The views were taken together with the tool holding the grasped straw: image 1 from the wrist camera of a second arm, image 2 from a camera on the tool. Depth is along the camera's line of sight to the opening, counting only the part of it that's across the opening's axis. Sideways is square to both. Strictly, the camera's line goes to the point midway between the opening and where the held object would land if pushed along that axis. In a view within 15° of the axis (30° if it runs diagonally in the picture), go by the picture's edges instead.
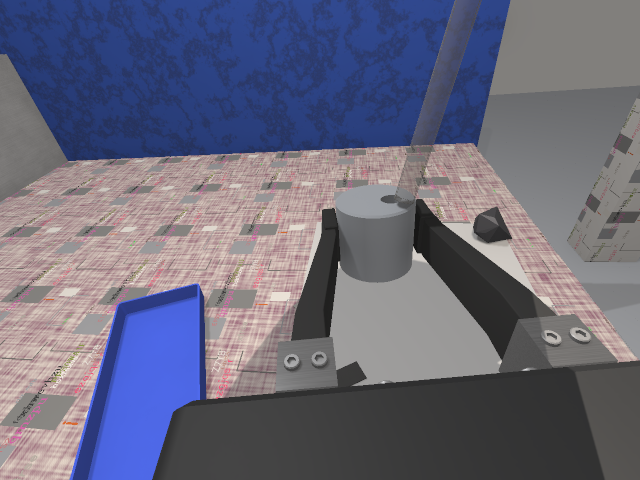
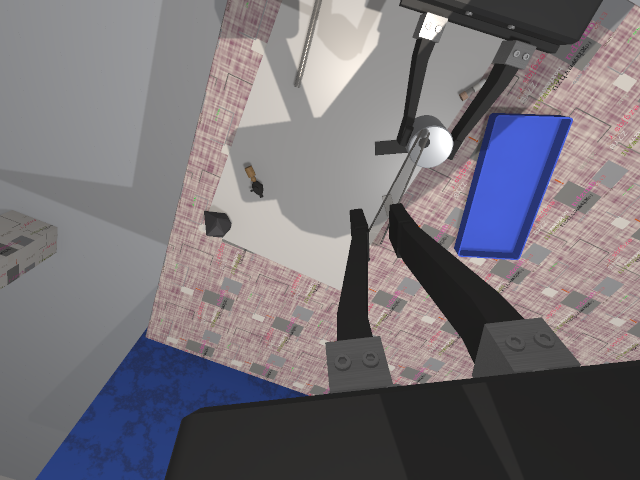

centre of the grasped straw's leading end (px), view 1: (403, 200)
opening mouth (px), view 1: (391, 199)
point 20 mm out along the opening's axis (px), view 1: (392, 158)
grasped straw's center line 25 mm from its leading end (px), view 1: (421, 146)
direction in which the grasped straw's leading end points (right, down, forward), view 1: [-0.19, 0.90, 0.39]
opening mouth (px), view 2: (424, 142)
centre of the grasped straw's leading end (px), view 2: (424, 134)
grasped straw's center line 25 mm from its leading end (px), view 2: (419, 143)
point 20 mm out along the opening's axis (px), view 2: (428, 150)
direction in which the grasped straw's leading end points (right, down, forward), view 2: [0.41, -0.55, 0.73]
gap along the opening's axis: 2 mm
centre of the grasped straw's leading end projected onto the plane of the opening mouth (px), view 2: (423, 133)
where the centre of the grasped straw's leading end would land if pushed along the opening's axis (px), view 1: (403, 204)
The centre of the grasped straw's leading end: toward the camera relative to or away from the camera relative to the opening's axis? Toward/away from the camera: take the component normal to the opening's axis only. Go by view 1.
toward
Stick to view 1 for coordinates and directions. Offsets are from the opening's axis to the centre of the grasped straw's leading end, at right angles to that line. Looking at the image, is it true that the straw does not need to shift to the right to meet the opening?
Yes
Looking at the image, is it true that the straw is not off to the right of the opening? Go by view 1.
No
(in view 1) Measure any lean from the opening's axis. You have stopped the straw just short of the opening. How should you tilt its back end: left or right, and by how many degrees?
Left, 14.8°
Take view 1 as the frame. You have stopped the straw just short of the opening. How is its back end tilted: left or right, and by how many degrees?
Right, 14.8°
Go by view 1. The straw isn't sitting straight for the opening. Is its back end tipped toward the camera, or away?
Away
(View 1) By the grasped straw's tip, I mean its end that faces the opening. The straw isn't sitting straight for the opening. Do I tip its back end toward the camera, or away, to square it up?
Toward
